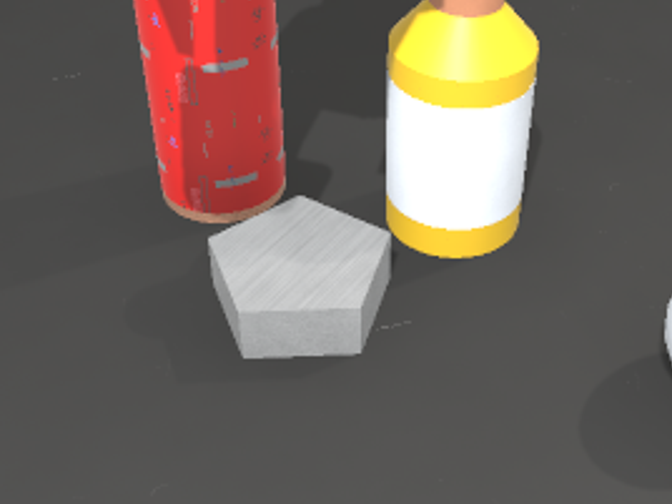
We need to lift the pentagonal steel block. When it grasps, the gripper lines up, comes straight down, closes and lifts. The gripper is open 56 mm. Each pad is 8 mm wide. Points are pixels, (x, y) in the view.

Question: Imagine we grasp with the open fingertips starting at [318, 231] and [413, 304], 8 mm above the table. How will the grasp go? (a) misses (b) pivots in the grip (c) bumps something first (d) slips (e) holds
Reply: c
